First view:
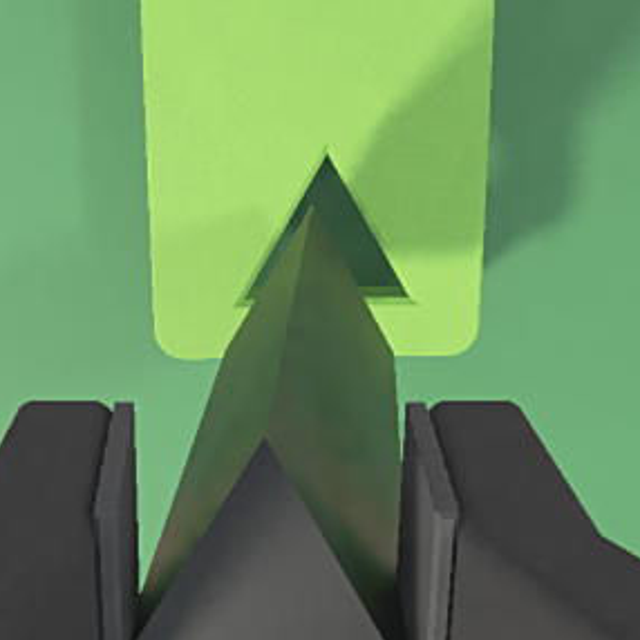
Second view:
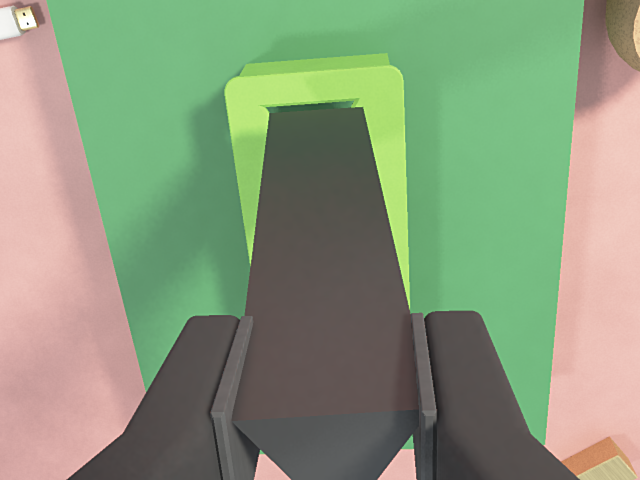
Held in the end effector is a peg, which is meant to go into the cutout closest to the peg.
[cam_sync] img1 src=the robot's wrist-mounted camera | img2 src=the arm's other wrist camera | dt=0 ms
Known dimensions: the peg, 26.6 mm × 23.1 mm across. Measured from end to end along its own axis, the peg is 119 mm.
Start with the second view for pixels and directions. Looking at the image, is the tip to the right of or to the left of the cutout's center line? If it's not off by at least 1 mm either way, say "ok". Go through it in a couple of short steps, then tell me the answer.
Tip at [317, 135], cutout at [311, 129]
Gap along the axis ≈ 17.0 mm
Pushed straight in, it lands at [320, 117]
Its miss has a component of 7.0 px to the right
Scale that way ≈ 3.21 px/mm
Offset = 7.0 / 3.21 = 2.2 mm
Final answer: right

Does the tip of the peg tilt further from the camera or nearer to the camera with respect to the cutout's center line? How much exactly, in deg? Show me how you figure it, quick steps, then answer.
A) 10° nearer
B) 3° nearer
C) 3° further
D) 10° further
If it were straight, the peg would be seen about 19° from end-on
It's seen about 22° from end-on
Its back end leans 22 - 19 = 3° further from the camera, so its tip points nearer to the camera
Final answer: B

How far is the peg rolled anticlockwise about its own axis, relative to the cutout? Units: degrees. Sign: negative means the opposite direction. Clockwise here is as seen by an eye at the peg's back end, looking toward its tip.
-1

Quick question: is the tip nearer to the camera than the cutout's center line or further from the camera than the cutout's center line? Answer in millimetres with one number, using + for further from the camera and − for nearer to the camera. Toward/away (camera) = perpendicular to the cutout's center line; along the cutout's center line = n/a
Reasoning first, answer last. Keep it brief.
The second view: tip at [317, 135], cutout at [311, 129]
The first view: tip at [310, 303], cutout at [326, 252]
Let g be the gap along the axis, d the offset away from the second view's camera, and s the offset to the right in the second view
s ≈ 2.2 mm
In the second view it looks 1.2 mm out along the axis: 0.32 g + 0.95 d - 0.02 s = 1.2
In the first view it looks 7.3 mm out along the axis: 0.24 g - 0.91 d - 0.35 s = 7.3
Solving: g = 16.9 mm, d = -4.4 mm
Final answer: -4.4

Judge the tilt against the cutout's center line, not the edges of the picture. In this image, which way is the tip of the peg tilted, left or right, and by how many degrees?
Left, 4 degrees

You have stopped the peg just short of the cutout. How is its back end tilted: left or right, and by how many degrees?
Right, 4°

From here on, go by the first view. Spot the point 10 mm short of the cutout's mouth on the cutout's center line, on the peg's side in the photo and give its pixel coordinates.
[329, 268]

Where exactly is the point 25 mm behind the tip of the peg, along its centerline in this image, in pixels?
[304, 341]

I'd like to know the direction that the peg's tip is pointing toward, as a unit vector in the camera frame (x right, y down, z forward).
[0.08, -0.36, 0.93]

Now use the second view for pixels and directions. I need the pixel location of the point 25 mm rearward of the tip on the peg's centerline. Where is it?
[319, 171]

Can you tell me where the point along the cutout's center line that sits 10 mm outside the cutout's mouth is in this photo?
[309, 140]

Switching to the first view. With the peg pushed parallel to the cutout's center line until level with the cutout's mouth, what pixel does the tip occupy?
[308, 275]

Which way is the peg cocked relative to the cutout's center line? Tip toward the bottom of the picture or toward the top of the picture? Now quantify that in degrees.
3° down

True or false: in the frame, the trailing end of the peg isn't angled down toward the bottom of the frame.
True
